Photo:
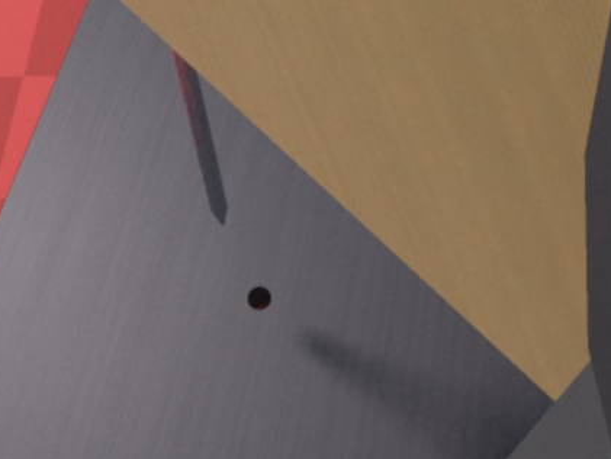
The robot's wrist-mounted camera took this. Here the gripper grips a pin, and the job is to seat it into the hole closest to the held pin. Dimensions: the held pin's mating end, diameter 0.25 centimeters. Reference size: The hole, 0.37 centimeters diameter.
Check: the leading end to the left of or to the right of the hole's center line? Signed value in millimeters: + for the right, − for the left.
-2.2
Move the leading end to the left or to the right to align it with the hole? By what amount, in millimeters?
right, 2.2 mm
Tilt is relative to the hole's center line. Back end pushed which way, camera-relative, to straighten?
Toward the camera.
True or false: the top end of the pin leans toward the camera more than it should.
False
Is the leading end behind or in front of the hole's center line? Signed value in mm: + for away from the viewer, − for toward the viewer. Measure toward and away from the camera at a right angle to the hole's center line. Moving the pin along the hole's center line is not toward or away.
3.5
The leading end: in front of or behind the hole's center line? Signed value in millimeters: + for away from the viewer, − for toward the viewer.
3.5
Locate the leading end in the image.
(223, 224)
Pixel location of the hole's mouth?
(259, 298)
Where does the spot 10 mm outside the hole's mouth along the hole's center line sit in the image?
(251, 267)
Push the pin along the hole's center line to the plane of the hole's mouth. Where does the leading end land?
(239, 280)
